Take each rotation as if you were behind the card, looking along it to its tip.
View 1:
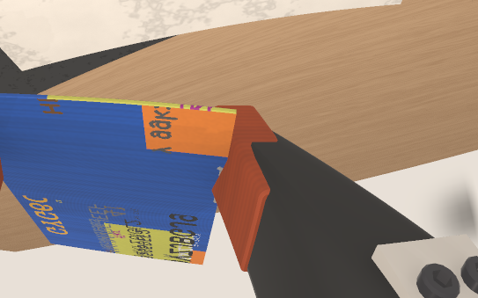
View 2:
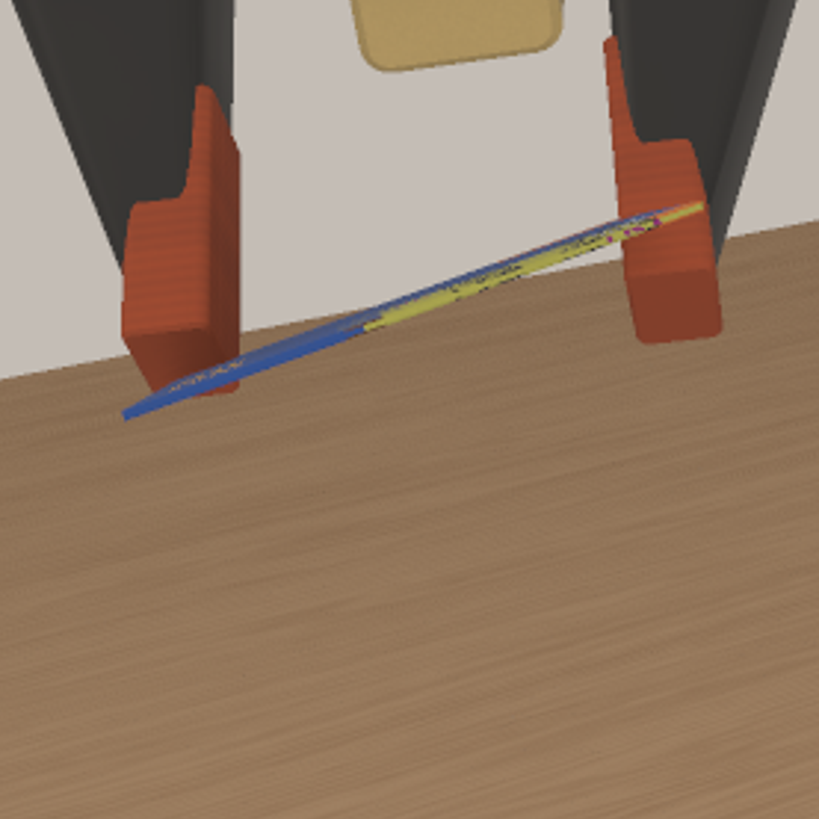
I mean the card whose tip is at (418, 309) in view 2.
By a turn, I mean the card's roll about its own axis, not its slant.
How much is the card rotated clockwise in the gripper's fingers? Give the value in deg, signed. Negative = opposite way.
+13
